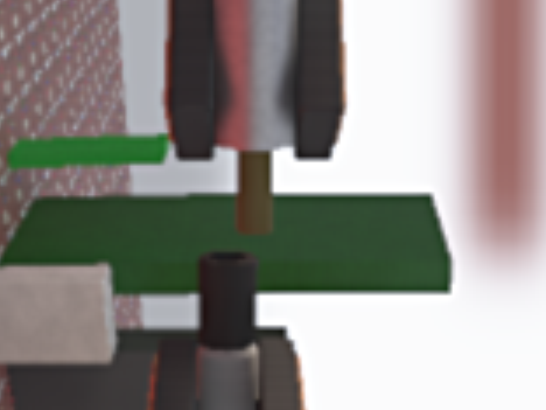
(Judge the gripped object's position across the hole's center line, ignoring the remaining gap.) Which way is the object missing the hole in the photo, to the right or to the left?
It's missing it to the right.
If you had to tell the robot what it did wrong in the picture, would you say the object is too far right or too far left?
I'd say it's too far right.
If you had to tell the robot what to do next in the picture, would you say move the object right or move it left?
I'd say move it left.
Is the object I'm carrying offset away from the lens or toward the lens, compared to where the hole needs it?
It's offset toward the lens.
